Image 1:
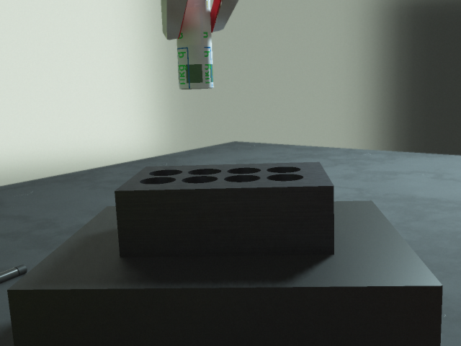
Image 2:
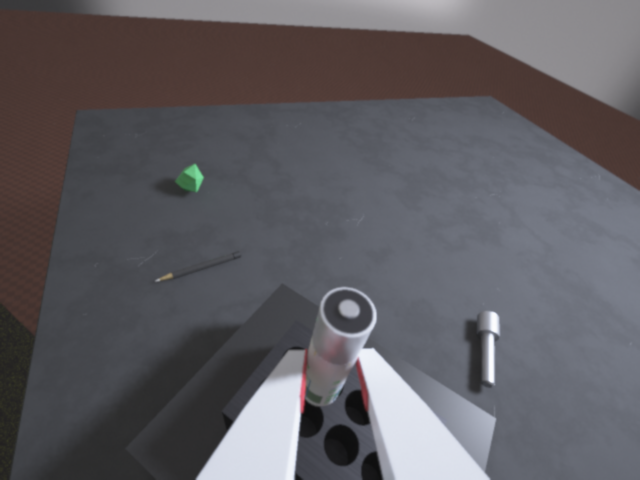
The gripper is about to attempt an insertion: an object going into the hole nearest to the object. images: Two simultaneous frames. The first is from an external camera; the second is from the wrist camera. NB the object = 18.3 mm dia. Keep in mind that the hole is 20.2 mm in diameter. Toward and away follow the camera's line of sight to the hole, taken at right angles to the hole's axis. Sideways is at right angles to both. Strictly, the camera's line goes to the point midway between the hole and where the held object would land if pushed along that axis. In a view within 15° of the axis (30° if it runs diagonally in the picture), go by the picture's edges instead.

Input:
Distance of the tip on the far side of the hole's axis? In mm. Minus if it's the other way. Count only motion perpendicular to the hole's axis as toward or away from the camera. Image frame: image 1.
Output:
+1
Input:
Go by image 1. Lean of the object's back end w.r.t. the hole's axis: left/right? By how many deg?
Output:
0°
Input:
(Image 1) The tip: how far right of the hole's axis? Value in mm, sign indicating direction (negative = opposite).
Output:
+1
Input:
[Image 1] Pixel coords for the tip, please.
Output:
(196, 88)
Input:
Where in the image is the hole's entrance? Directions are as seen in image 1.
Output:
(199, 179)
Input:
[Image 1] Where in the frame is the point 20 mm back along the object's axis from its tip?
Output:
(194, 50)
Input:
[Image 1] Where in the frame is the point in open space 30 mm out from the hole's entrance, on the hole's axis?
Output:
(197, 125)
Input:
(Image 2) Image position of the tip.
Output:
(319, 385)
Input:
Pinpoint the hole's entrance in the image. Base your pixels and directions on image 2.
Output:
(306, 417)
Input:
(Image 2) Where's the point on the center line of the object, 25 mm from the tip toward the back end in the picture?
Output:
(328, 362)
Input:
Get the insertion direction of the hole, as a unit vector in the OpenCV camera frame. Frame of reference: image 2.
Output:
[-0.14, 0.69, 0.71]
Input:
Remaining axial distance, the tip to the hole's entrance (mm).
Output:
50 mm
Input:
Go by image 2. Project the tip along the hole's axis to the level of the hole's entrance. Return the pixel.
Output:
(308, 417)
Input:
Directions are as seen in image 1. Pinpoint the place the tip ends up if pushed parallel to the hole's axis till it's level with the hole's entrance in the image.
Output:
(200, 179)
